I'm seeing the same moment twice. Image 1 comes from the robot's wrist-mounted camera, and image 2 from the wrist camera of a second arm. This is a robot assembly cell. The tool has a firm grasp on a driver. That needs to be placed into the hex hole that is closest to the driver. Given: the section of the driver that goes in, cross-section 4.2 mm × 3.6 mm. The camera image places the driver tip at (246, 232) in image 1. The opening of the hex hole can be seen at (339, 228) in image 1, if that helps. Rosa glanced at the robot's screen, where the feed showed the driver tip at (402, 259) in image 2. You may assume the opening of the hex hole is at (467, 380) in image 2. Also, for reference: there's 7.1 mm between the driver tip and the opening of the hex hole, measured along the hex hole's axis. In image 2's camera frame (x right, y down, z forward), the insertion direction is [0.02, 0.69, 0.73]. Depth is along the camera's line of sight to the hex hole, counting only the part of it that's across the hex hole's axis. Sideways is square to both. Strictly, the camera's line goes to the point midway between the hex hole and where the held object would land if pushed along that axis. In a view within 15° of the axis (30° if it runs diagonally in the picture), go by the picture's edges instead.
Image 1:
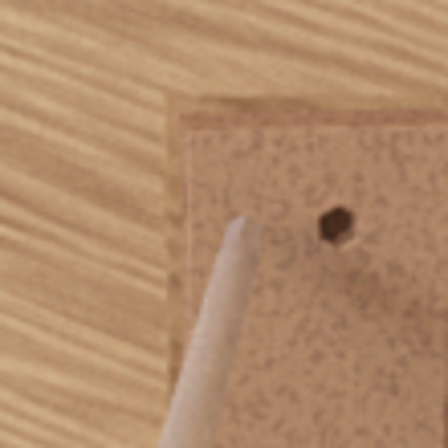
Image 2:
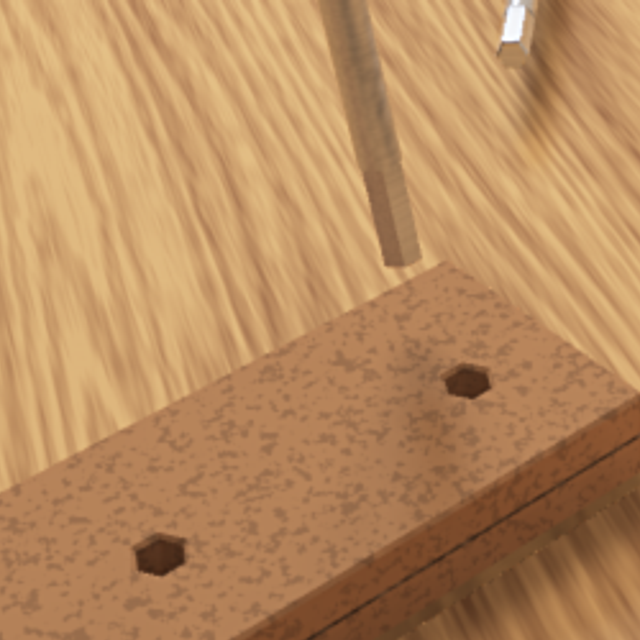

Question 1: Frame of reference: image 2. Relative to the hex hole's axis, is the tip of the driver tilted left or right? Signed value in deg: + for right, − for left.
7

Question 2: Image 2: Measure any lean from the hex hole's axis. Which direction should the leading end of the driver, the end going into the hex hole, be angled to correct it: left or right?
left

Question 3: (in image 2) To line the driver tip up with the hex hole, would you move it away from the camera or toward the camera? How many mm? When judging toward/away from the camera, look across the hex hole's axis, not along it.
toward, 9.8 mm

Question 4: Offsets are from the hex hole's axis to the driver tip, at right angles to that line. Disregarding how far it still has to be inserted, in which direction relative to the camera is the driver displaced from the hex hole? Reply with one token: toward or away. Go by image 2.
away

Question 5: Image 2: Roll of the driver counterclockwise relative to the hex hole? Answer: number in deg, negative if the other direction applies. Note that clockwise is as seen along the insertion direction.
-1

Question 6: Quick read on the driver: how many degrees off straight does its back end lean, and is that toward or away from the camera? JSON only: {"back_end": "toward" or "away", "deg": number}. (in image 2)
{"back_end": "away", "deg": 8}

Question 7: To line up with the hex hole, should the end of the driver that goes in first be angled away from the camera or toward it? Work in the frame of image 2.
away

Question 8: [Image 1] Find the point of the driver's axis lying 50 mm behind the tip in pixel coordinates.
(199, 399)

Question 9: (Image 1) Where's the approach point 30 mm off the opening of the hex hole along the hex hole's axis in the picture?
(385, 306)

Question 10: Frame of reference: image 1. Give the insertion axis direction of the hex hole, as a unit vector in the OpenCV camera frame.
[0.00, -0.32, 0.95]

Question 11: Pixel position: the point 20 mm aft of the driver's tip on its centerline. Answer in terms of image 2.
(355, 55)

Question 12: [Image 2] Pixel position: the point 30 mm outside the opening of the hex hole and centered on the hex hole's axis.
(449, 92)

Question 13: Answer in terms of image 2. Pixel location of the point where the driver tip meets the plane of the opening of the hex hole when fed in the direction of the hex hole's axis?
(408, 320)

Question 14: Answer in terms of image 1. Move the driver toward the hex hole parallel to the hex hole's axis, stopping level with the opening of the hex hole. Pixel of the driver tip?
(239, 215)
